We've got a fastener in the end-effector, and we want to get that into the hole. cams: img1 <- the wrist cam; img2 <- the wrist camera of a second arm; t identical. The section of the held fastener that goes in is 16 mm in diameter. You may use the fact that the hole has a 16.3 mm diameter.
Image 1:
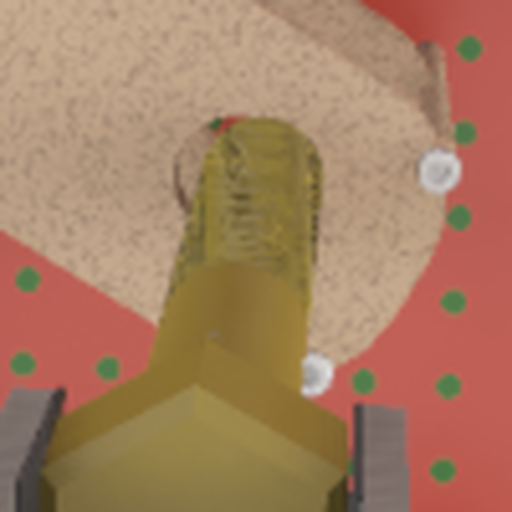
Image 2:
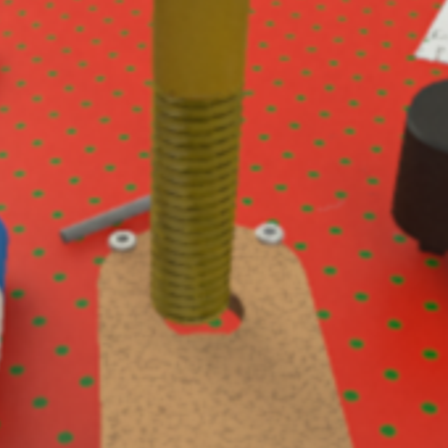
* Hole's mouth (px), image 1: (236, 177)
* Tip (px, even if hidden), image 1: (263, 173)
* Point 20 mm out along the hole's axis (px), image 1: (223, 229)
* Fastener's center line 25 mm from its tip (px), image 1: (249, 245)
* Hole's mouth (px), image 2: (202, 310)
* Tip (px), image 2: (189, 300)
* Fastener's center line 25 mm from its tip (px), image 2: (193, 197)
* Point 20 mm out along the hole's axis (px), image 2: (204, 230)
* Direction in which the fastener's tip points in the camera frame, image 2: [0.01, 0.79, 0.61]
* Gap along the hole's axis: 0.3 mm
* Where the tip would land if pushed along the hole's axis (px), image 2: (189, 302)
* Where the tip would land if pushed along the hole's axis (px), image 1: (263, 173)
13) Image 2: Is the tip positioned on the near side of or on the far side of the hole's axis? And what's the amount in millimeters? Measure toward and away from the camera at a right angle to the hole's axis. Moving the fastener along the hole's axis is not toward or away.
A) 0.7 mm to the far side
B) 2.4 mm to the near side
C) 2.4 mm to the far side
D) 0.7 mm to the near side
C
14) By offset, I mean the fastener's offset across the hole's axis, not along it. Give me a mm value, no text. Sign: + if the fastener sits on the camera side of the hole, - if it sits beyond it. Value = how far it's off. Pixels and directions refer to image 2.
-2.4
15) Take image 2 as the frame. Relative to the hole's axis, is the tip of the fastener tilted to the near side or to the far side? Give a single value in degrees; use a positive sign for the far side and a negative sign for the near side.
-1
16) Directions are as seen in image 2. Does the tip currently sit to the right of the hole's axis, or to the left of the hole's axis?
Left
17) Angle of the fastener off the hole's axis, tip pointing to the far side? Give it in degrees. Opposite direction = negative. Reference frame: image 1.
-1
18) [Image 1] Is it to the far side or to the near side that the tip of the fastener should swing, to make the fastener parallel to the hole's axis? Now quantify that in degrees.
1° to the far side
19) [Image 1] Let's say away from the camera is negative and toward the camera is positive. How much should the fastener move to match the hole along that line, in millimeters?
-1.3 mm
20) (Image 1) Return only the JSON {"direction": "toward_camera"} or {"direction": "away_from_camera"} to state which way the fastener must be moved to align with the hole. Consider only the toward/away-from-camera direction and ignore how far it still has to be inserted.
{"direction": "away_from_camera"}
